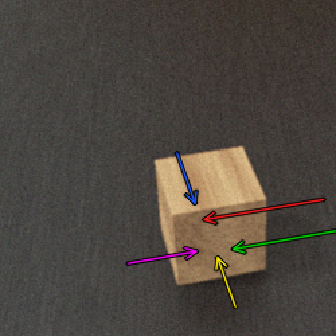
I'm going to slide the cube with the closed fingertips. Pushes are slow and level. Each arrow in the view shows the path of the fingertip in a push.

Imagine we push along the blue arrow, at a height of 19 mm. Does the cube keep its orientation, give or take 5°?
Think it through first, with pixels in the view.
The push goes from [177, 152] to [194, 203].
In the view, it goes mostly down.
The center of mass is at [210, 214]. Projected to the push's height, it's at [210, 208].
The push's line passes left of the center of mass.
Pushing down, left of the center of mass, turns it counterclockwise.
Answer: No.
